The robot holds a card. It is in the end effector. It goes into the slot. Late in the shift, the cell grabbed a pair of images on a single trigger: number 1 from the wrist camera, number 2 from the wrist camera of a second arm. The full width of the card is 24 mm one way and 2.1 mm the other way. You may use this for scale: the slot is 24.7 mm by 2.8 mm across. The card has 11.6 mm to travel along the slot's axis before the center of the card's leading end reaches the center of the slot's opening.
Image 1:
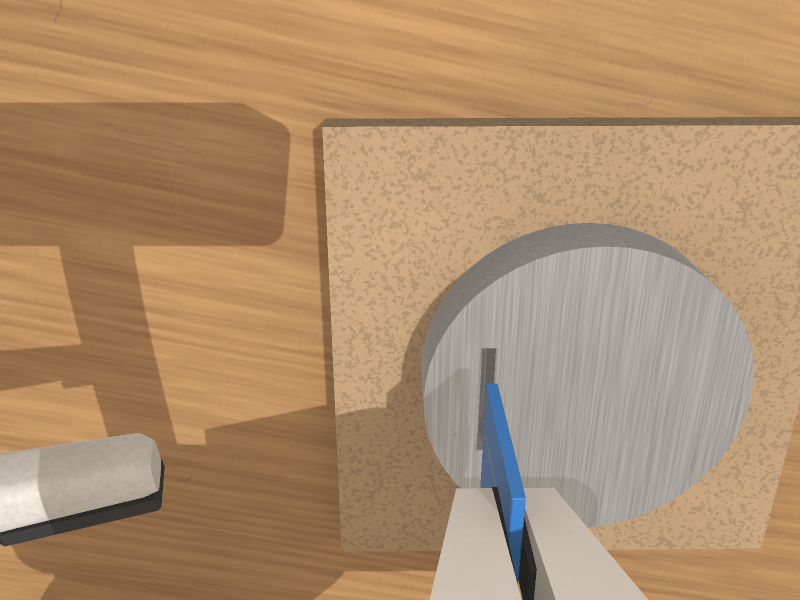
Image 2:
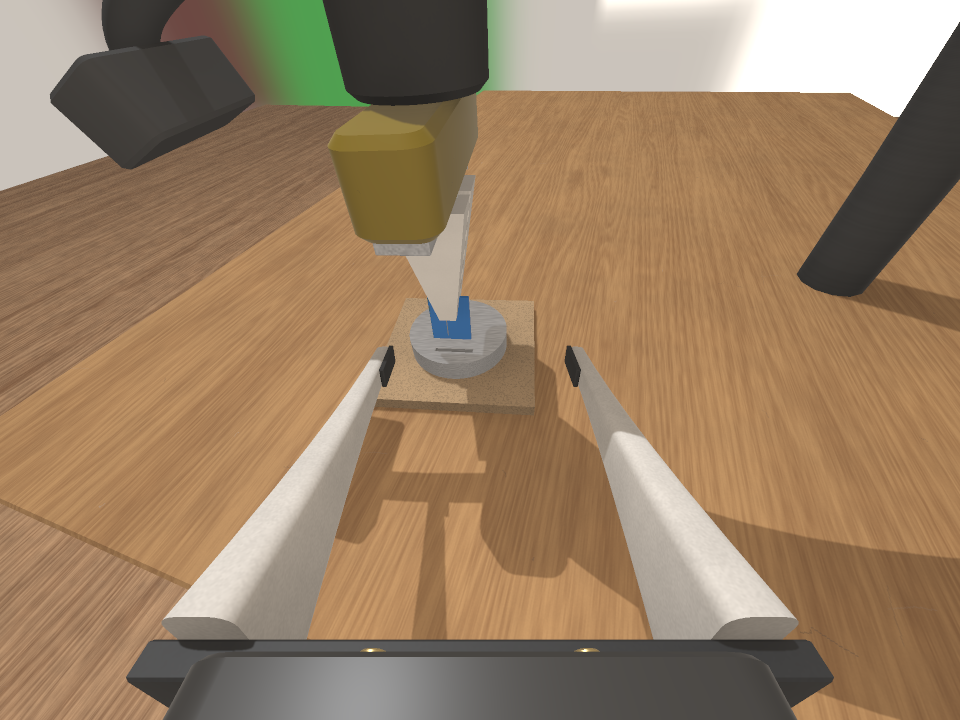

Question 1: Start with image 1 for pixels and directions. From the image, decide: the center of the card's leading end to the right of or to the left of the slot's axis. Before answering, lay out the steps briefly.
Leading end at [488, 436], slot at [486, 402]
Gap along the axis ≈ 11.6 mm
Pushed straight in, it lands at [481, 403]
Its miss has a component of 4.8 px left
Scale that way ≈ 4.83 px/mm
Offset = 4.8 / 4.83 = 1.0 mm
So: left

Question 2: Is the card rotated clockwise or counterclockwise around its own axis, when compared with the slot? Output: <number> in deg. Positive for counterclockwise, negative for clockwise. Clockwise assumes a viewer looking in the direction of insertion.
0

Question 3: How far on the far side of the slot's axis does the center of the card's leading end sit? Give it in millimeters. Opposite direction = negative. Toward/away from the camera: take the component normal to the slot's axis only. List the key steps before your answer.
Image 1: leading end at [488, 436], slot at [486, 402]
Image 2: leading end at [452, 337], slot at [454, 349]
Let g be the gap along the axis, d the offset away from image 1's camera, and s the offset to the right in image 1
s ≈ -1.0 mm
In image 1 it looks 6.5 mm out along the axis: 0.55 g + 0.84 d = 6.5
In image 2 it looks 7.7 mm out along the axis: 0.72 g - 0.02 d + 0.69 s = 7.7
Solving: g = 11.7 mm, d = 0.1 mm
So: 0.1
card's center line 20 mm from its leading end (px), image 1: [502, 507]
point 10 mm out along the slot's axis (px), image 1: [492, 429]
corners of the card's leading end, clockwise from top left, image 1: [486, 383], [497, 383], [490, 485], [480, 485]
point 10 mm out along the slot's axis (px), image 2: [452, 338]
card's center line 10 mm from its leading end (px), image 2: [451, 325]
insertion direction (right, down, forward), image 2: [0.05, 0.70, 0.72]
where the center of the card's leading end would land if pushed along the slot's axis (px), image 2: [454, 350]
